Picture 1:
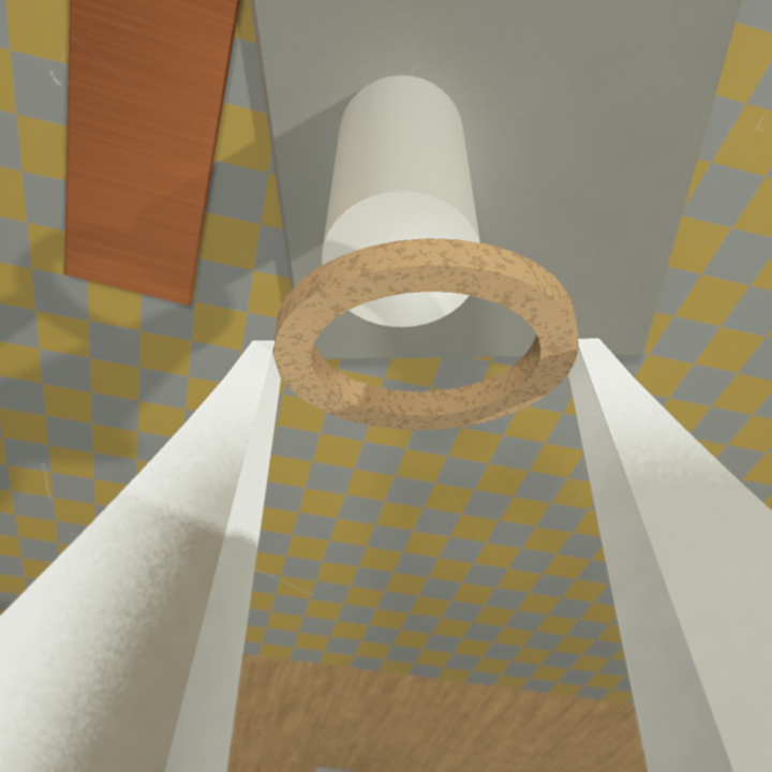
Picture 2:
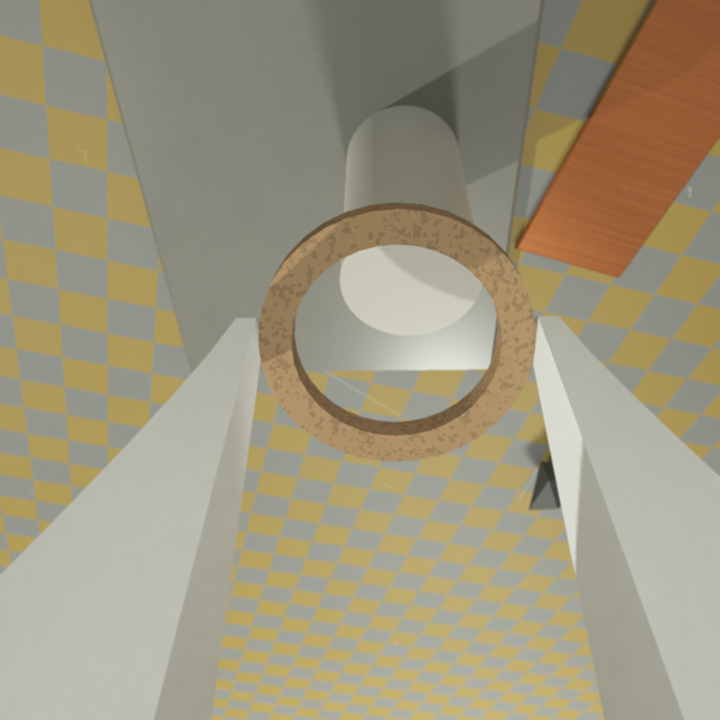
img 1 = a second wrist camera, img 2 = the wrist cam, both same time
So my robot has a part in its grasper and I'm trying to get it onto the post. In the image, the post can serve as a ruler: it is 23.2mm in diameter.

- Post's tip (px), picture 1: [401, 264]
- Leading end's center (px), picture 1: [424, 336]
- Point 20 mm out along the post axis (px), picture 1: [402, 353]
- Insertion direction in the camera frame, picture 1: [0.01, -0.68, 0.73]
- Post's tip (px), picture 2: [411, 281]
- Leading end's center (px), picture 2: [395, 335]
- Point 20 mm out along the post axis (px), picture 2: [417, 366]
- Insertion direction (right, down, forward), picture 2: [0.01, -0.68, 0.73]
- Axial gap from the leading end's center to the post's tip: 14.9 mm
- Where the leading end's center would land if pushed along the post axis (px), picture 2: [393, 274]
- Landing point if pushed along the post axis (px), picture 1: [421, 272]

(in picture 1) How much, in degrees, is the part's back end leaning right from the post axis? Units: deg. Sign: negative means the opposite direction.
0

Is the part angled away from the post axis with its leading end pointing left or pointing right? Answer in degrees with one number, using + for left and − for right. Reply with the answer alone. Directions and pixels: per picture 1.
0

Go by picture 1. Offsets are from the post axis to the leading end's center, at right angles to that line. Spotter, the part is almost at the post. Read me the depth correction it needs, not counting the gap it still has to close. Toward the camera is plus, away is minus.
+1.5 mm

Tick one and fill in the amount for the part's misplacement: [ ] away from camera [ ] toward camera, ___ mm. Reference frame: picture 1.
Away from camera, 1.5 mm

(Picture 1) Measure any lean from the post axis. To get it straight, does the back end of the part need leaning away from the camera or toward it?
Toward the camera

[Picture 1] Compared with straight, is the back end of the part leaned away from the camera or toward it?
Away from the camera

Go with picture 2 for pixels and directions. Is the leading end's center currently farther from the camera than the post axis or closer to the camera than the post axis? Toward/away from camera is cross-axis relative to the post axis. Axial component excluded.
Closer

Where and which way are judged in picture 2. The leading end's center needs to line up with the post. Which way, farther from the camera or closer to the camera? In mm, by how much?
Farther, 1.6 mm

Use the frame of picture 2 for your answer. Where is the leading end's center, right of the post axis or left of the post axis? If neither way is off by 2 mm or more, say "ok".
Left

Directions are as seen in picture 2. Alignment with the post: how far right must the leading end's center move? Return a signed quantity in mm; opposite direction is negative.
2.8
